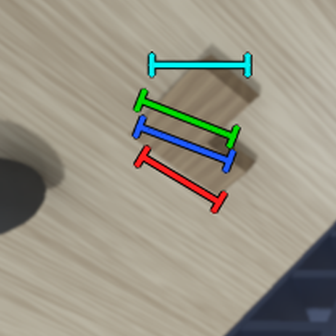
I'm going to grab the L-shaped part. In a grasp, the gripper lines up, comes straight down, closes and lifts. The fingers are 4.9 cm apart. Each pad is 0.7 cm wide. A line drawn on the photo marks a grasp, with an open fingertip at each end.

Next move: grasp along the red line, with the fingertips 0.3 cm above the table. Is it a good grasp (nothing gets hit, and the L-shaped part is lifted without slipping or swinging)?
No
